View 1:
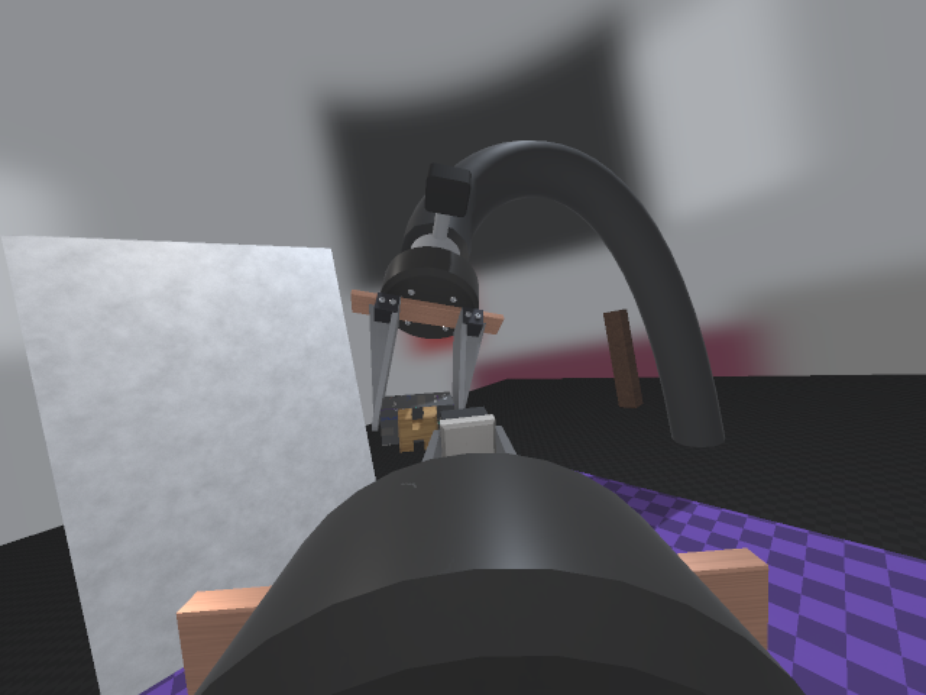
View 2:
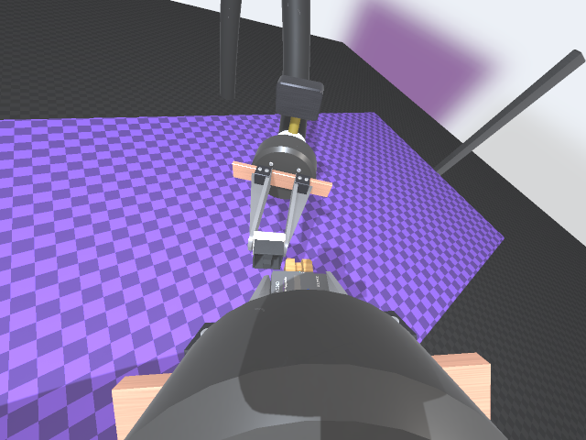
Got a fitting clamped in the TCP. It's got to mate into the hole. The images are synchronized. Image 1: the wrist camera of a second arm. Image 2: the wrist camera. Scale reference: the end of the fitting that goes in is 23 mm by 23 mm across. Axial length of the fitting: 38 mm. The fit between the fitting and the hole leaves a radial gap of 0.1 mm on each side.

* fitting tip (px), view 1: (418, 434)
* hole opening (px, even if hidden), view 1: (463, 428)
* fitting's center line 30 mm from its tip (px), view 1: (418, 414)
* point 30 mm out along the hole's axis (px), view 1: (457, 409)
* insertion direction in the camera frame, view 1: [0.16, 0.18, -0.97]
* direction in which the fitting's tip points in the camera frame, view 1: [0.16, 0.18, -0.97]
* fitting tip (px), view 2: (296, 264)
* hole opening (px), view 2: (267, 261)
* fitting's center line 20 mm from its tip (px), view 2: (297, 285)
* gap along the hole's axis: 0.6 mm
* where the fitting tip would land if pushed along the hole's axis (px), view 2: (296, 263)
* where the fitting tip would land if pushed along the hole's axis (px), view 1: (418, 435)

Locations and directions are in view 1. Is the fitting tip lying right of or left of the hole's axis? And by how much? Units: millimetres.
left, 26.6 mm

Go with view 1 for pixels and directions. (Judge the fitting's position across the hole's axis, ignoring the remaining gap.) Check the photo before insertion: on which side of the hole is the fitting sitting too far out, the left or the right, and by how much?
The left, 26.6 mm

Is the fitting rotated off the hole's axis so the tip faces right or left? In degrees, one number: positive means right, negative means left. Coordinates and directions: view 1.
0

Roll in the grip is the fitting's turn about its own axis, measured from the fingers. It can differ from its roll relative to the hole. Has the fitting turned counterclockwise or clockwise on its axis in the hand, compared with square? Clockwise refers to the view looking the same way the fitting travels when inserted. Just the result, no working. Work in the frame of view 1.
clockwise

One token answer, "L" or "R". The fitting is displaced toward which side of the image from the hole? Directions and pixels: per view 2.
R

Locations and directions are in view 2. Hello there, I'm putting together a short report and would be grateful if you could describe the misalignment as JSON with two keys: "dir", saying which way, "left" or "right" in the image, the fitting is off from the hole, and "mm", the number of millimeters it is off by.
{"dir": "right", "mm": 26.3}

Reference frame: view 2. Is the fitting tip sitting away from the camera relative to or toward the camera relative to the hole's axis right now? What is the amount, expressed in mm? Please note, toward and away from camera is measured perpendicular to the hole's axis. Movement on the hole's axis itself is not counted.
away, 4.3 mm

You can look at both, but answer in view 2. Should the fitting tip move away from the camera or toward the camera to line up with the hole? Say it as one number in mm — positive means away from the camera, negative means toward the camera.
-4.3
